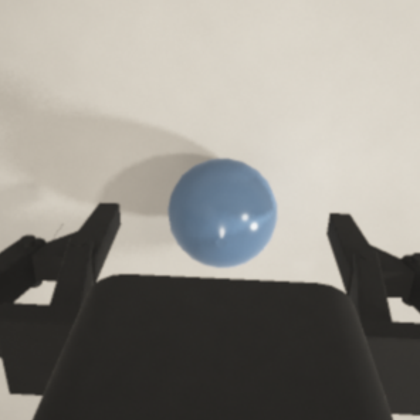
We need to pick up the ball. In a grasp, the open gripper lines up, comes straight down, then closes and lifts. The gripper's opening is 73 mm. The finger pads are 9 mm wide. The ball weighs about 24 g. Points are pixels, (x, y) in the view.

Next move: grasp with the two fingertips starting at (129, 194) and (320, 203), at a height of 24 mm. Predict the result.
It's held firmly, and lifts cleanly.
